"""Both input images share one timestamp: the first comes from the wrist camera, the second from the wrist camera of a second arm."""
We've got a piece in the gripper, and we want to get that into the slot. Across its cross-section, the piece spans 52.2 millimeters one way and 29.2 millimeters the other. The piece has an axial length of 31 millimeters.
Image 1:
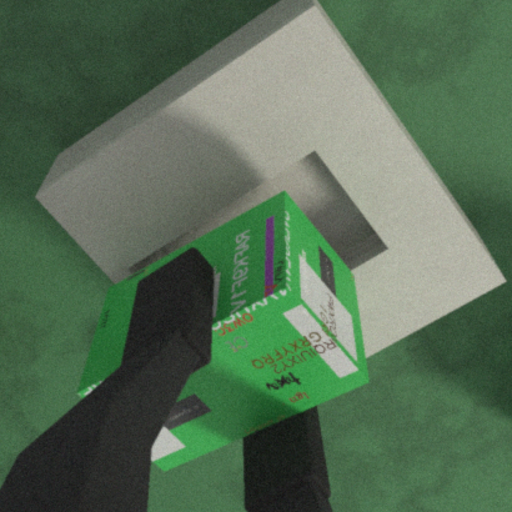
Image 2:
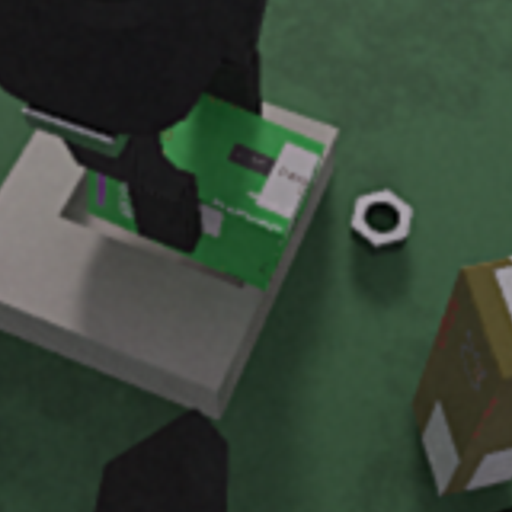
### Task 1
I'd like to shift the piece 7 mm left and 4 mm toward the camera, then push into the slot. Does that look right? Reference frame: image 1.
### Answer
Not yet. That move goes the wrong way. Tilt the piece's back end 2.8° right and 6.5° toward the camera, pivoting on its leading end. Move the piece 7 mm right and 4 mm toward the camera. Then push it straight in.
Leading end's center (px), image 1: [228, 281]
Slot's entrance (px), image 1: [257, 258]
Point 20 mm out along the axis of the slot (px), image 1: [259, 310]
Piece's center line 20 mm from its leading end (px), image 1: [223, 344]
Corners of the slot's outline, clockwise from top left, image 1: [127, 268], [314, 150], [388, 248], [205, 355]
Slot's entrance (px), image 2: [173, 203]
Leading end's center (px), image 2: [198, 209]
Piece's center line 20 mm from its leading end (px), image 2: [204, 171]
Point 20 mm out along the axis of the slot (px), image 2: [169, 166]
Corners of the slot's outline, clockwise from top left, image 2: [110, 125], [288, 191], [242, 288], [57, 216]
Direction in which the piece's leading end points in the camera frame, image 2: [-0.13, 0.53, 0.84]
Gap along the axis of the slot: 4 mm
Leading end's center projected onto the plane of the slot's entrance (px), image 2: [198, 215]
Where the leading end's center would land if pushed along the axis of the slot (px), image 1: [229, 272]
